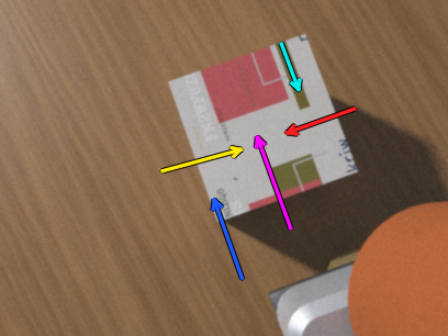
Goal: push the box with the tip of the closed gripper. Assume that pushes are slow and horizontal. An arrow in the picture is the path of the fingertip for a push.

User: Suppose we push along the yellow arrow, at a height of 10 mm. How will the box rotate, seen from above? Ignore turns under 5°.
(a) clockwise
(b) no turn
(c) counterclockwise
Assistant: b
